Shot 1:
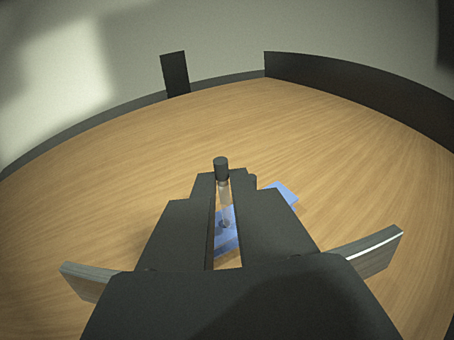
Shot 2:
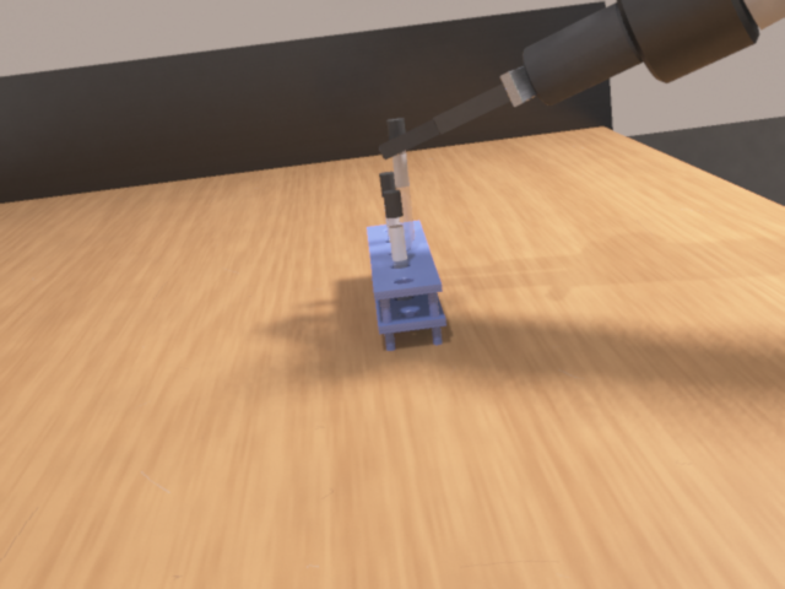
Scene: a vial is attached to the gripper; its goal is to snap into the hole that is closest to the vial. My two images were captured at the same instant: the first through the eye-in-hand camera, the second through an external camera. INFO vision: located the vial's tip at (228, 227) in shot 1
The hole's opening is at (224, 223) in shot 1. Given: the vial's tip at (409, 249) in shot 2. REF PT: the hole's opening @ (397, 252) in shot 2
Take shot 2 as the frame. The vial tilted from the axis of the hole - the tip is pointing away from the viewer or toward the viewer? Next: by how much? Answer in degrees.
toward, 1 degree
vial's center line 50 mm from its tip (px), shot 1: (224, 192)
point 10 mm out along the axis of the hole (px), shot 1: (223, 217)
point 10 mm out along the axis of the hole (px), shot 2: (395, 237)
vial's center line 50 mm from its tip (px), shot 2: (400, 170)
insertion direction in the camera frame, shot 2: [0.12, 0.96, 0.27]
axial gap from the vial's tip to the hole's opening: 1.0 mm
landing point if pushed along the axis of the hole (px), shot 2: (409, 250)
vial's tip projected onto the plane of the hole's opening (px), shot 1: (228, 227)
